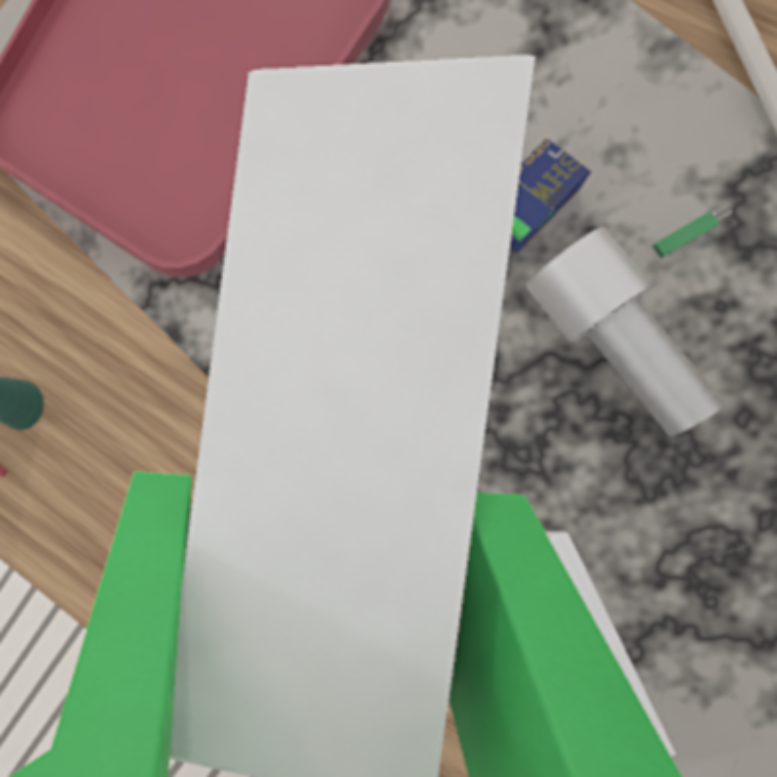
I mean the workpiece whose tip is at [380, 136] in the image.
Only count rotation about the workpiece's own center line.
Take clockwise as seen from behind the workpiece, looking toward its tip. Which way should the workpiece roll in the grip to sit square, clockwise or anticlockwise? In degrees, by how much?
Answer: 11.0° clockwise

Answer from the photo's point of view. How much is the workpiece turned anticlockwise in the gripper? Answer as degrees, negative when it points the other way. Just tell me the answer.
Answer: 11.0
